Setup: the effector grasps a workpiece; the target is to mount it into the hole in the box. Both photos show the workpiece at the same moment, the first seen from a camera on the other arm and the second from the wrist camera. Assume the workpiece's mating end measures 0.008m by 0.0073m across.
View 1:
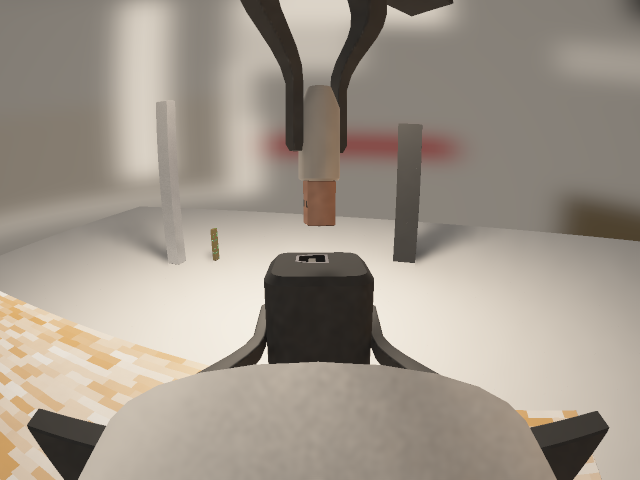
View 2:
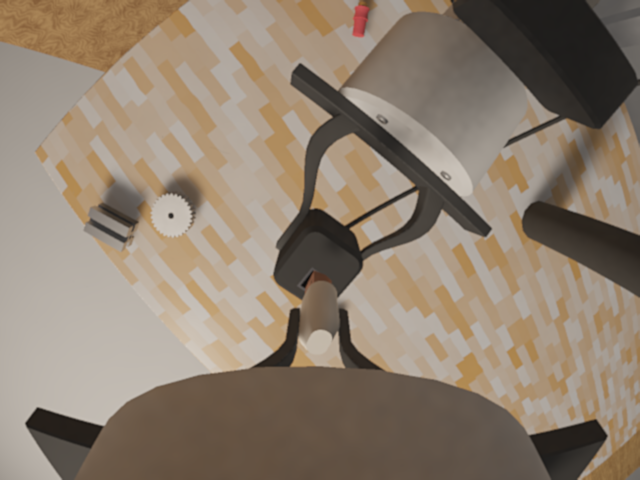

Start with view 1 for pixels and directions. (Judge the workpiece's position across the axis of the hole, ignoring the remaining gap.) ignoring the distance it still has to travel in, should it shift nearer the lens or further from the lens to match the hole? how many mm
further from the lens, 6 mm
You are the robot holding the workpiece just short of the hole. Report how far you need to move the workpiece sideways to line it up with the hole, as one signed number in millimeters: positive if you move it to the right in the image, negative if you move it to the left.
-2 mm
